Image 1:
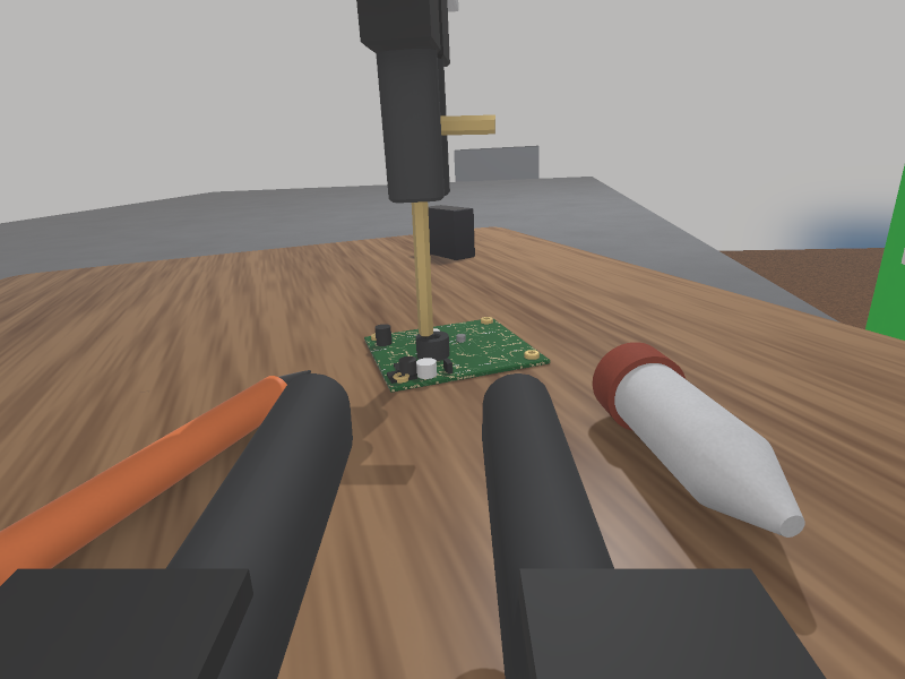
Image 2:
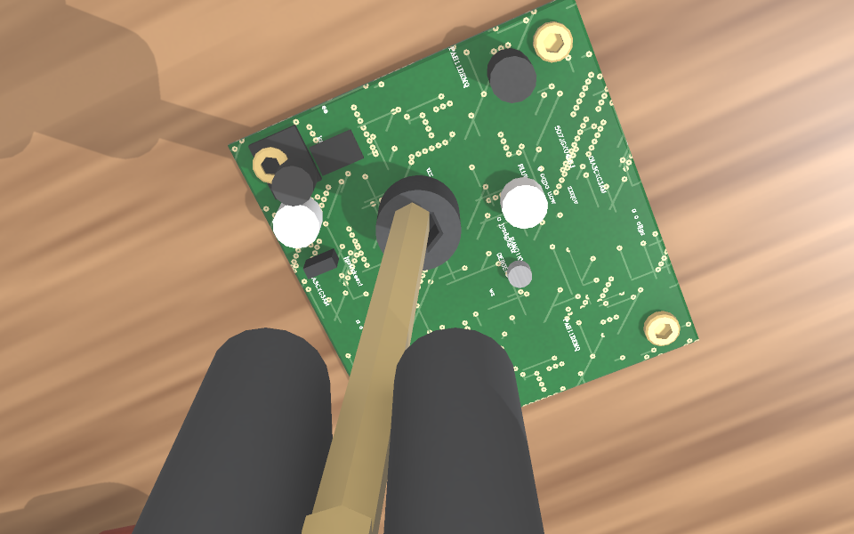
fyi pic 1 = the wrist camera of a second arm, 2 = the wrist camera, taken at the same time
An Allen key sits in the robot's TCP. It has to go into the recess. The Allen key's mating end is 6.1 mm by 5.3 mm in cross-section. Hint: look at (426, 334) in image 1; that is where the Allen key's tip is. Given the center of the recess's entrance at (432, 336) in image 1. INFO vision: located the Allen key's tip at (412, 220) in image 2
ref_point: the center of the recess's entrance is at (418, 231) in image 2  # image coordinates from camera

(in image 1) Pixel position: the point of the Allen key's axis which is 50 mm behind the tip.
(419, 209)
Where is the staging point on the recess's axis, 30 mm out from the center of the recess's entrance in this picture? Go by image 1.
(427, 264)
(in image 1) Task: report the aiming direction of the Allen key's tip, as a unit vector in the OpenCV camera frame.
[0.02, 0.91, 0.41]
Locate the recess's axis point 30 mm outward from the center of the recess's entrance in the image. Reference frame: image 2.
(416, 307)
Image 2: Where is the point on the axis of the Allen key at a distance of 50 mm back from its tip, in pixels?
(377, 380)
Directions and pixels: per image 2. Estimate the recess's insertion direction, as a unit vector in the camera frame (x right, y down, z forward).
[0.00, -0.37, 0.93]
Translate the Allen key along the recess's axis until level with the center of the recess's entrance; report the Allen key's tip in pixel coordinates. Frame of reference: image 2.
(412, 217)
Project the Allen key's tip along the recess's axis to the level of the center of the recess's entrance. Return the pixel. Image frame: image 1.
(426, 337)
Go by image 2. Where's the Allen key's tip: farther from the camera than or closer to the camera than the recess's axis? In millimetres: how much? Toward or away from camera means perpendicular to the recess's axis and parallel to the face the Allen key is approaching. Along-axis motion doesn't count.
closer, 2.3 mm
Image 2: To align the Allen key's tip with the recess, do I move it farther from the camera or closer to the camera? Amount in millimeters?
farther, 2.3 mm
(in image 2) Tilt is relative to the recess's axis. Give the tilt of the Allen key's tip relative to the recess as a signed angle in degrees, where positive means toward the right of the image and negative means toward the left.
+4°
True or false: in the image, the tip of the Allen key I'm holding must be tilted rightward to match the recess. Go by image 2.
False
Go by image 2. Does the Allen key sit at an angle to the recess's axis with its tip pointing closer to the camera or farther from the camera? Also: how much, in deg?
closer, 2°
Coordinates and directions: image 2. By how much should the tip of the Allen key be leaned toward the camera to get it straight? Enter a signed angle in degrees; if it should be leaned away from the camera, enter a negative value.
-2°
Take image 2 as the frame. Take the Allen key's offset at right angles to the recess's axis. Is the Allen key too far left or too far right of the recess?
left
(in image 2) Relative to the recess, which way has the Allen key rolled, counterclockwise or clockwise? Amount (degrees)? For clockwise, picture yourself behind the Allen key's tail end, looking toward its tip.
clockwise, 24°
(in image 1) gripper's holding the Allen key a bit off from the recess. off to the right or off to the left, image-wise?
to the left
